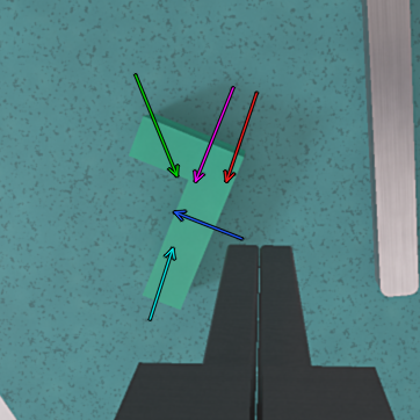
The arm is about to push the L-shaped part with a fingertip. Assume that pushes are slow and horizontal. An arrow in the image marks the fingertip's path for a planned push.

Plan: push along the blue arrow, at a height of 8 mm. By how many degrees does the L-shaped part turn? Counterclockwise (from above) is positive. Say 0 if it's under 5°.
-28
